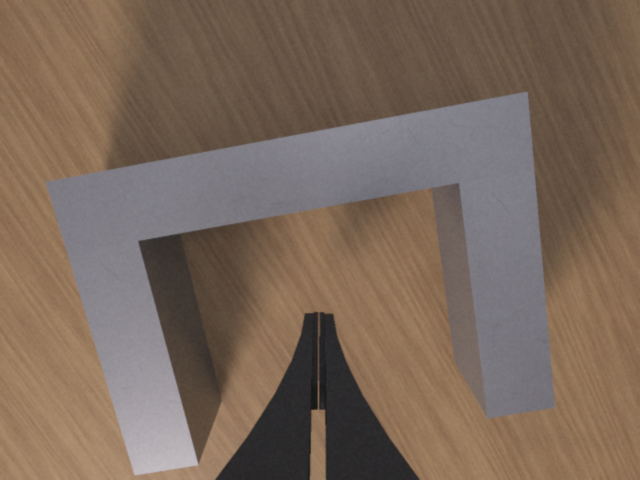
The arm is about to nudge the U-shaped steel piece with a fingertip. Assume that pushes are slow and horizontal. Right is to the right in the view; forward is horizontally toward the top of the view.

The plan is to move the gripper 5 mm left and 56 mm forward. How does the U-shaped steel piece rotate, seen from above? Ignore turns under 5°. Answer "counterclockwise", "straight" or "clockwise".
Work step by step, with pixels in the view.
The push goes from [319, 322] to [300, 134].
In the view, it goes mostly up.
The center of mass is at [307, 246].
The push's line passes through the center of mass.
Pushing up, through the center of mass, slides it with almost no turn.
Answer: straight

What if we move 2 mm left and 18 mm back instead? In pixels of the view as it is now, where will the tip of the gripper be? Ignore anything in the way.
[311, 377]

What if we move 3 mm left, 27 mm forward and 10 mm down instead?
[310, 228]

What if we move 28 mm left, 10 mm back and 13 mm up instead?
[221, 373]

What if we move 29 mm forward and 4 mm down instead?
[319, 226]
